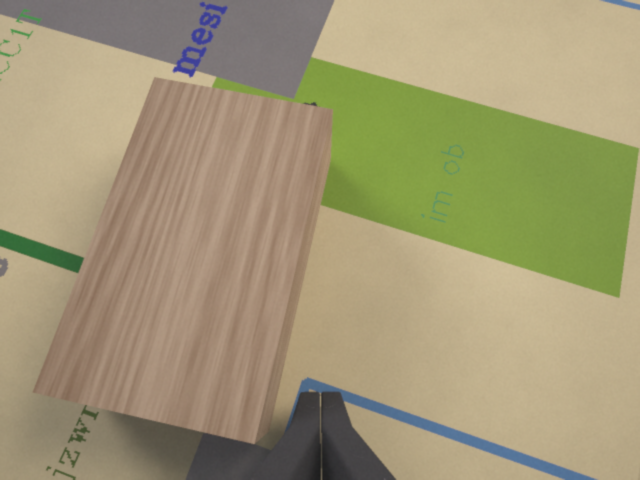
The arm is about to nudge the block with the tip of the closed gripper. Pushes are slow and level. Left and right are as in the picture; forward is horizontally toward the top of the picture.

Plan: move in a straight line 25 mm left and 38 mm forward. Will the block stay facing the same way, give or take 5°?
No
